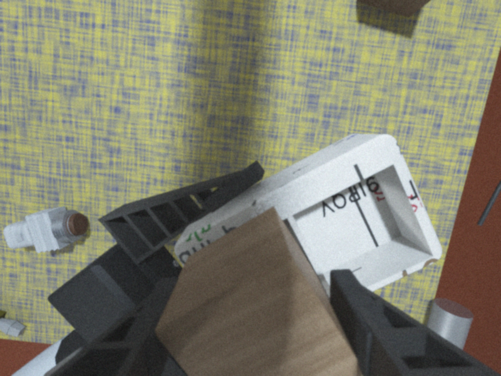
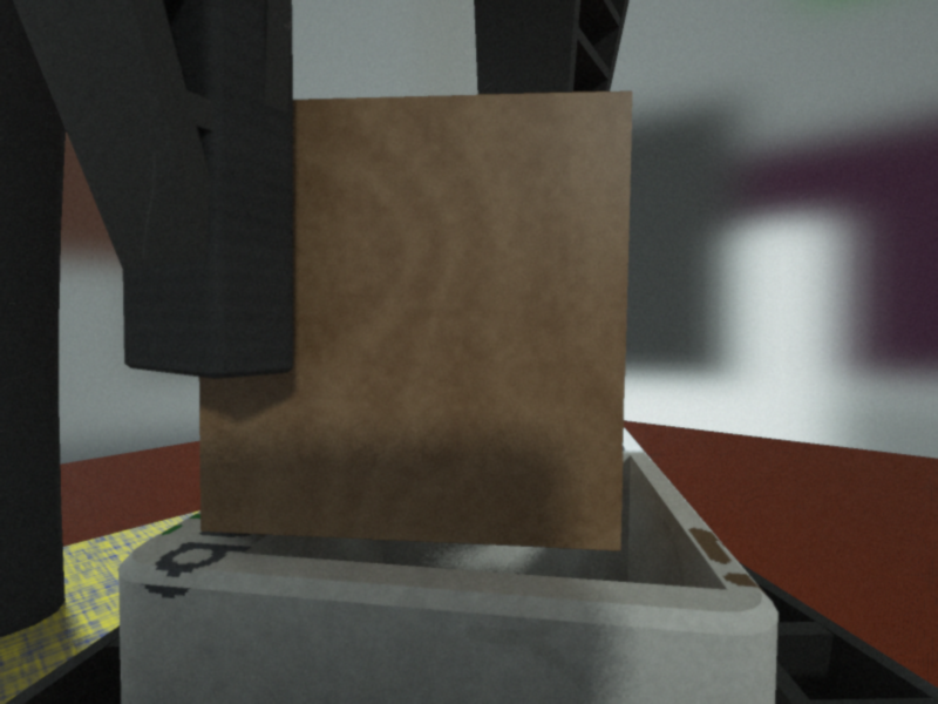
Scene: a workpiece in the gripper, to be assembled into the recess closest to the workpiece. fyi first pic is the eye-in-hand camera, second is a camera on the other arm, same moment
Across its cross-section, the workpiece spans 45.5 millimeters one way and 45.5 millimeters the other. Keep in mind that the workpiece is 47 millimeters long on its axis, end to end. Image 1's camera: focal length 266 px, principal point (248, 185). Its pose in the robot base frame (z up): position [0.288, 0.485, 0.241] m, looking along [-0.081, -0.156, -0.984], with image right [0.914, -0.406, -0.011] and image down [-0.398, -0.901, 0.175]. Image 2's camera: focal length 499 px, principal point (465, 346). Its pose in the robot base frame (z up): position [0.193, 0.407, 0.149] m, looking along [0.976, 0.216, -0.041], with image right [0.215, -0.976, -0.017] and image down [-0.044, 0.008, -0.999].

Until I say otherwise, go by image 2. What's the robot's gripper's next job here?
Twist the workpiece 3° clockwise, as seen from its rear end. Shift the workpiece 8.6 mm to the right and 1.7 mm toward the viewer. Then slide it straight in.

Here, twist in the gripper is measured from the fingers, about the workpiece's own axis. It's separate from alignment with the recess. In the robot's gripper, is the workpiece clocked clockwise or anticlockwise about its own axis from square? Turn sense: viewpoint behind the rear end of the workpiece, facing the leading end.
anticlockwise

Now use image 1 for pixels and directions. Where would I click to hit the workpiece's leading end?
(256, 270)

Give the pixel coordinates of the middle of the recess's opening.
(264, 284)

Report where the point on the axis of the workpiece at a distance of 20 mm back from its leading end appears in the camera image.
(258, 297)

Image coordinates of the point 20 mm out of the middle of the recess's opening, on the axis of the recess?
(267, 312)

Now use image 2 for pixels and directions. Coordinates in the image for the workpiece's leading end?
(433, 477)

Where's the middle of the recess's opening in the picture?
(490, 490)

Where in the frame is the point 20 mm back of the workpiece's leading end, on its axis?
(435, 345)

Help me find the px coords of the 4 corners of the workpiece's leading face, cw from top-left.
(200, 531), (338, 438), (566, 445), (620, 551)

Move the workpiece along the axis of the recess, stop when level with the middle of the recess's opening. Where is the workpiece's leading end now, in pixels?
(433, 486)

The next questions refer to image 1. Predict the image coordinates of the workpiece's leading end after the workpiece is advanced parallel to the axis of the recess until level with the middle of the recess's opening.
(256, 269)
